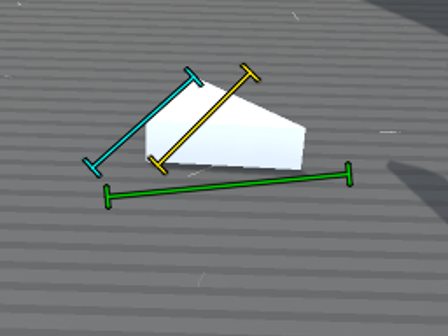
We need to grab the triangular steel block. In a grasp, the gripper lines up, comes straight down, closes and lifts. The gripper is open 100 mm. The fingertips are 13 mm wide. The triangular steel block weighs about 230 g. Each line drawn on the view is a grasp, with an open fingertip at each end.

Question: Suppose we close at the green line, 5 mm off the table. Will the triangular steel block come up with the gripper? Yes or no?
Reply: No
